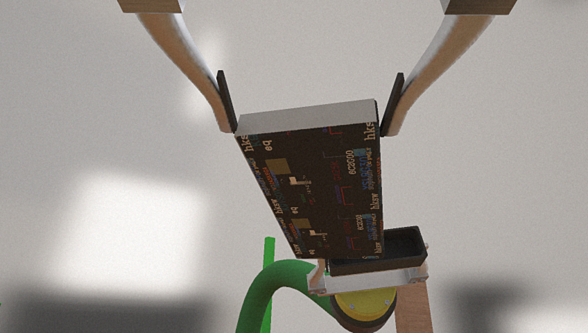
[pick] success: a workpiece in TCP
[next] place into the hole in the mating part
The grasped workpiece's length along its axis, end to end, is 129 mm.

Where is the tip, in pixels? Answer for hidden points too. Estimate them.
(339, 248)

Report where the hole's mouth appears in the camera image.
(375, 246)

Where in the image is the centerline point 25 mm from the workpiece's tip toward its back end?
(334, 232)

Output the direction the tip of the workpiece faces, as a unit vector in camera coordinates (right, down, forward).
[0.23, 0.64, 0.73]

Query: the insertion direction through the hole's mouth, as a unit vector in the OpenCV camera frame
[0.11, 0.58, 0.81]

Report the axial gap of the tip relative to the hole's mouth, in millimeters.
5

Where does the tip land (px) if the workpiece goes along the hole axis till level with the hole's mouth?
(339, 251)

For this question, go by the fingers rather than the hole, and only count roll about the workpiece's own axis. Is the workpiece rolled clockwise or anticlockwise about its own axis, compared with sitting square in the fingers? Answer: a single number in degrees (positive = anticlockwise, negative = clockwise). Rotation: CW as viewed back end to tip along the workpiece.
-2.4

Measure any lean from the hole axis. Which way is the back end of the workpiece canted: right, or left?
It's canted left.

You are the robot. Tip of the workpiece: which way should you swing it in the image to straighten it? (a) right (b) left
b

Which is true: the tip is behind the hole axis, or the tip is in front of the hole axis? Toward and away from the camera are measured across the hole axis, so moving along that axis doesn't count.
In front

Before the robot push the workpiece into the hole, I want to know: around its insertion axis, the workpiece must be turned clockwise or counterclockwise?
Counterclockwise

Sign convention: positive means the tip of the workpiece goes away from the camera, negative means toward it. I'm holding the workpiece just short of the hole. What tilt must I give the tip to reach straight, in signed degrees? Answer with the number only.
4.0

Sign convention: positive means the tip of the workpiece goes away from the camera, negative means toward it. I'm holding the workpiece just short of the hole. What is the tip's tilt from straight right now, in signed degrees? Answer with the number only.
-4.0

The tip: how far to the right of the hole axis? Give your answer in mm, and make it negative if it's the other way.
-25

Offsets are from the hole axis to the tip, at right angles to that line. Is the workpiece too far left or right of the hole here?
left

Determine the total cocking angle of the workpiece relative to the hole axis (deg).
8.9
